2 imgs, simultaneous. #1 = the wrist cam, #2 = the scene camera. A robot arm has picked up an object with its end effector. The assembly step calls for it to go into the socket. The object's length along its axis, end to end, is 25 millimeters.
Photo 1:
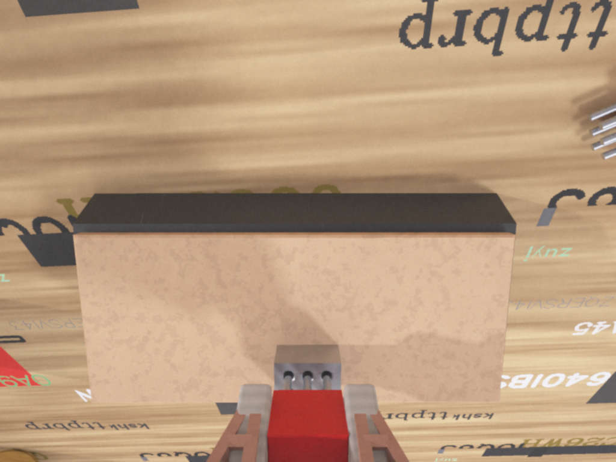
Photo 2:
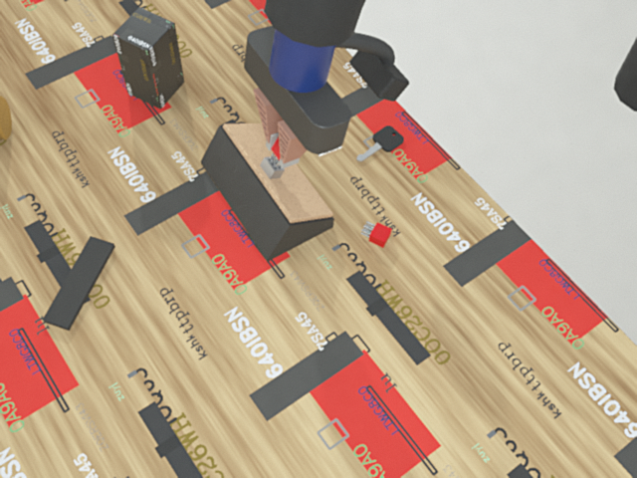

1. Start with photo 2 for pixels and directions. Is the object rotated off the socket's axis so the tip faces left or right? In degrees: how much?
0 deg
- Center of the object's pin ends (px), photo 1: [307, 387]
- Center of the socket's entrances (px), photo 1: [307, 385]
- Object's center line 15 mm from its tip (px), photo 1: [307, 426]
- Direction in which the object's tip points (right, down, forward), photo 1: [-0.01, -0.17, 0.98]
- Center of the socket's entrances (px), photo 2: [274, 163]
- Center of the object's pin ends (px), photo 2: [275, 162]
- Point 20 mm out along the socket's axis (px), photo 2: [284, 147]
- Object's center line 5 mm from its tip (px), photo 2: [277, 158]
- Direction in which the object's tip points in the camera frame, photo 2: [-0.47, 0.66, 0.59]
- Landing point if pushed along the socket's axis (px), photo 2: [274, 163]
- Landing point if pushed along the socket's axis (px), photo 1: [307, 384]
